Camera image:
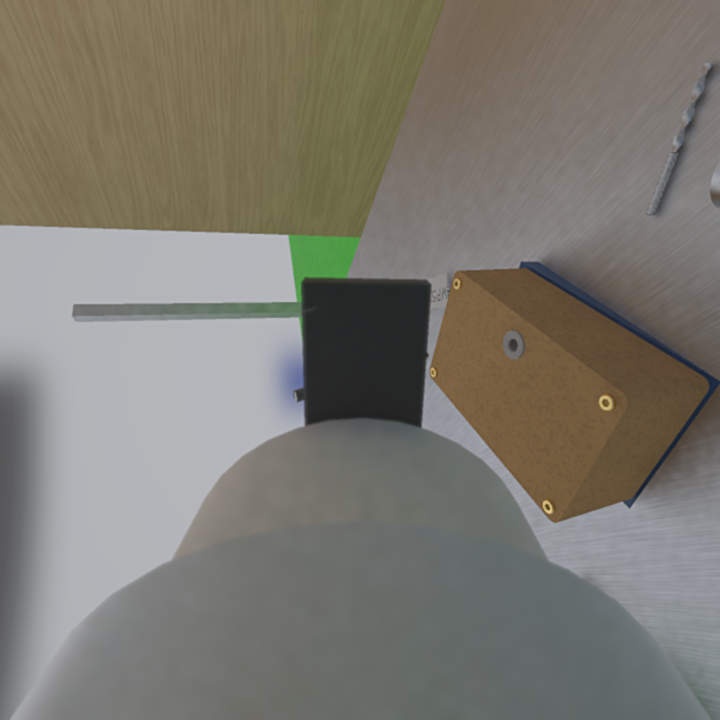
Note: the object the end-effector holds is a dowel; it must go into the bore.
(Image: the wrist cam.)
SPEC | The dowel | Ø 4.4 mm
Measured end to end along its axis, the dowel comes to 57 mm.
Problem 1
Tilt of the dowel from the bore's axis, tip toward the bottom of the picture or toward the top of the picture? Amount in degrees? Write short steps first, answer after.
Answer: Tip at (427, 354)
50 mm back along its center line: (314, 390)
If it were straight, that would be at (308, 368)
The difference has a component of 22.7 px toward the bottom of the picture
At about 2.76 px/mm, that's 22.7 / 2.76 = 8.2 mm
Its back end leans asin(8.2 / 50) = 9° that way, so its tip points toward the top of the picture
Final answer: up, 9°
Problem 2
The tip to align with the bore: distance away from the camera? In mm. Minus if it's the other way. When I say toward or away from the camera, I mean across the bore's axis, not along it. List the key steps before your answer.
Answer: Tip at (427, 354), bore at (512, 345)
Gap along the axis ≈ 29.9 mm
Pushed straight in, it lands at (487, 347)
Its miss has a component of 24.7 px further from the camera
Scale that way ≈ 1.61 px/mm
Offset = 24.7 / 1.61 = 15.3 mm
Final answer: -15.3
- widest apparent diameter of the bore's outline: 12 px
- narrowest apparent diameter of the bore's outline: 9 px
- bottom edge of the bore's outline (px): (513, 351)
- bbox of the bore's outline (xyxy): [508, 338, 516, 351]
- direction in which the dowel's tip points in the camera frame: [0.88, -0.27, 0.40]
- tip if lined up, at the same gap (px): (448, 352)
